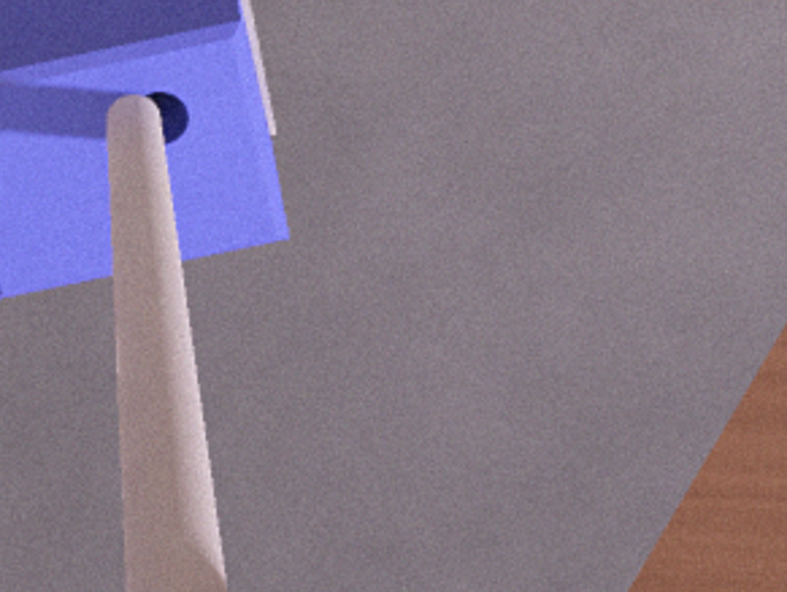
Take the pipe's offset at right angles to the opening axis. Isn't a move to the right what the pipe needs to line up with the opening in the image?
Yes
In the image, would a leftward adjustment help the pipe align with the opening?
No
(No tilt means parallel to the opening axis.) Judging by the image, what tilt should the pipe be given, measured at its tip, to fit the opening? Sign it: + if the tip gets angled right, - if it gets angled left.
3.9°
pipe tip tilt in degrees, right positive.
-3.9
